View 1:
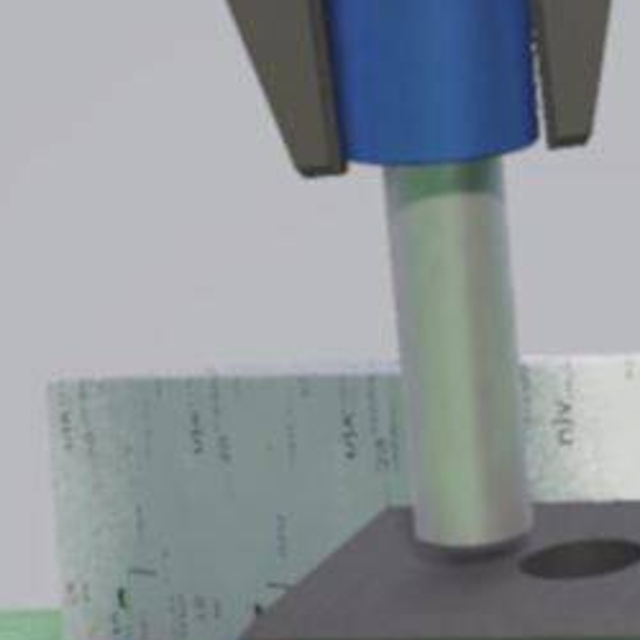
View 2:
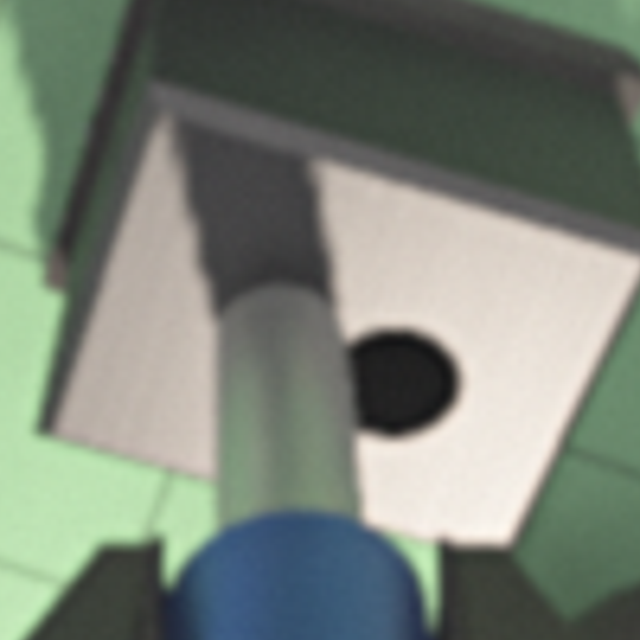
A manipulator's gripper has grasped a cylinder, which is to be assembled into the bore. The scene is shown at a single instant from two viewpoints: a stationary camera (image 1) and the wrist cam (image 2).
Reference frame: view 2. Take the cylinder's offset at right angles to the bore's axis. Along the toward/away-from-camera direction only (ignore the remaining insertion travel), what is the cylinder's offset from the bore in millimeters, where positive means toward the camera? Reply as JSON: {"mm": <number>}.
{"mm": 6.2}

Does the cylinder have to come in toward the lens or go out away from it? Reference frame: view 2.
out

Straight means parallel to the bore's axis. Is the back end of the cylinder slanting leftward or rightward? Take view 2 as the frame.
It slants rightward.

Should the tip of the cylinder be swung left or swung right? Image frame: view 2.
It should be swung right.

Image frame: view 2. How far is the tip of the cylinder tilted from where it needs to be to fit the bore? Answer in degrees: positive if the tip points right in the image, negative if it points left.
-3°

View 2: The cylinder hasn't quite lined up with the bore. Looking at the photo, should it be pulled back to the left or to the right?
It should be pulled back to the right.

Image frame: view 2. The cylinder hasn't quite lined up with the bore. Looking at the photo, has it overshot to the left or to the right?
It has overshot to the left.
